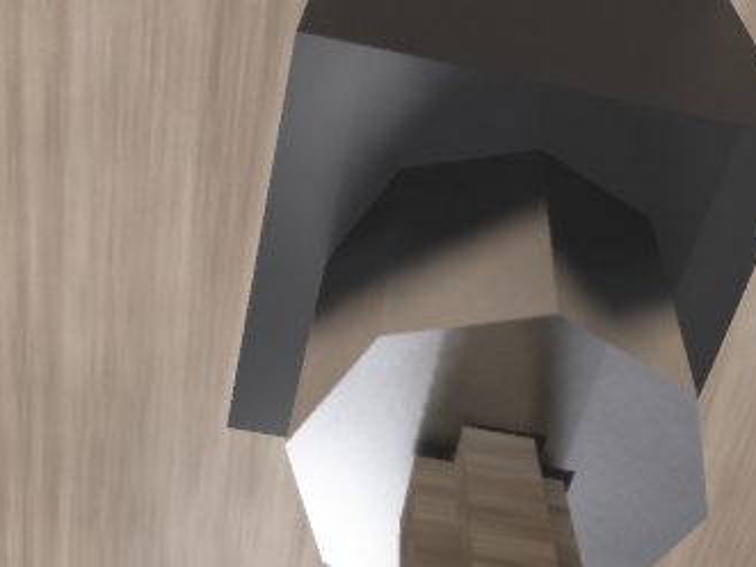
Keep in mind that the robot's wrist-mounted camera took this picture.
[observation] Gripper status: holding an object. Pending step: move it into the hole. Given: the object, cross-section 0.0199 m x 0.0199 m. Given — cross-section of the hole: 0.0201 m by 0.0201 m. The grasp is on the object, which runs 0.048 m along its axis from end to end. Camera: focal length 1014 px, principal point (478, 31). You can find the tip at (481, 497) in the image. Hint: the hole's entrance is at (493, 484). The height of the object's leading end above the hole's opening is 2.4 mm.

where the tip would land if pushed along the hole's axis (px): (481, 482)

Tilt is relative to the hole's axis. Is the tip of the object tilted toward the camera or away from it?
away

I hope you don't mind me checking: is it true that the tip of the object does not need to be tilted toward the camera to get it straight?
No
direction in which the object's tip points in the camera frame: [-0.06, -0.19, 0.98]
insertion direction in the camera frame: [0.00, -0.42, 0.91]

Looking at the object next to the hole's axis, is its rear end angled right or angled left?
right

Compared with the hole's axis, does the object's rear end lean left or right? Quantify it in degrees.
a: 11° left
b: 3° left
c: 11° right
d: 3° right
d
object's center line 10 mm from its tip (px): (486, 550)

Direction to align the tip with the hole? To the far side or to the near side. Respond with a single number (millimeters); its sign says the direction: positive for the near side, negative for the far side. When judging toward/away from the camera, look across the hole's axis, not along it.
-0.4

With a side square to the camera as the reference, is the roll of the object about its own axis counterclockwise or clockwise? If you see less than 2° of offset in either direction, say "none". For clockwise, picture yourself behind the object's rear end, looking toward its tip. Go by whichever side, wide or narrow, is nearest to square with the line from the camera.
clockwise
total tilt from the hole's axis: 14°
